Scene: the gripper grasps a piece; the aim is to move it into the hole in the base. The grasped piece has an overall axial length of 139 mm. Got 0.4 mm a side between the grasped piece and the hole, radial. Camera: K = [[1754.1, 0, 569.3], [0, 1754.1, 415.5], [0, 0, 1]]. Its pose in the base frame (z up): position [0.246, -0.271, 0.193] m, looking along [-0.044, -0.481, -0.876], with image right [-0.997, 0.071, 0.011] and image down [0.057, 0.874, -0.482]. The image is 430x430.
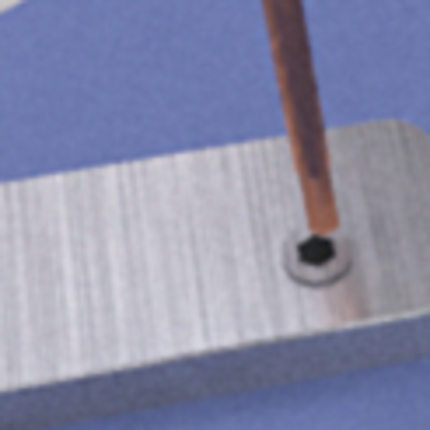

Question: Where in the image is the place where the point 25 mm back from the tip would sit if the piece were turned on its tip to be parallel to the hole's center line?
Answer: (298, 93)

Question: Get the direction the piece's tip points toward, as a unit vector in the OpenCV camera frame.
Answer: [0.02, 0.61, 0.79]

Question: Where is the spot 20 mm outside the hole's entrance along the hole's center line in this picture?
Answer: (296, 151)

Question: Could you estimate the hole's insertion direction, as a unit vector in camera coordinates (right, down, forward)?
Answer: [-0.01, 0.48, 0.88]

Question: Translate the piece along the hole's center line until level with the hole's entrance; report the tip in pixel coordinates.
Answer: (326, 239)

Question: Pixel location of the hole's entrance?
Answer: (316, 250)

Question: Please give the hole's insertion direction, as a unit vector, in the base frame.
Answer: [0.00, 0.00, -1.00]

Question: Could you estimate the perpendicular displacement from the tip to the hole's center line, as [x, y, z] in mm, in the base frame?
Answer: [1.3, 1.6, 0.0]

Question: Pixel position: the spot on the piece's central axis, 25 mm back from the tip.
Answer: (294, 67)

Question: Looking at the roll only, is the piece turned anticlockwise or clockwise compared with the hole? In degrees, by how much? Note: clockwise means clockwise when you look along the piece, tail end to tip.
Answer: Hard to tell from this view: somewhere between 19° clockwise and 10° anticlockwise. A closer look or another angle would help.

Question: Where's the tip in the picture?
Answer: (323, 224)

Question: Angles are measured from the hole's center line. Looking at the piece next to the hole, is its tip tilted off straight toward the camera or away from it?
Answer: Its tip is tilted off toward the camera.

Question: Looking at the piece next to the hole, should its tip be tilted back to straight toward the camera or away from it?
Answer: Its tip should be tilted back away from the camera.

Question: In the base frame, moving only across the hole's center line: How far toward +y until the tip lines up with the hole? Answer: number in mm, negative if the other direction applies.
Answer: +1.6

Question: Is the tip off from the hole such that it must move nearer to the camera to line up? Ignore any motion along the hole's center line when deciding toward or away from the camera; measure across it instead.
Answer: yes

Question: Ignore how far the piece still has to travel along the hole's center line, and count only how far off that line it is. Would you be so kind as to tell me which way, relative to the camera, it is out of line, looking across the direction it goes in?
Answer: Away from the camera

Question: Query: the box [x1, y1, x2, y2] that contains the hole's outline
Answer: [297, 234, 335, 267]
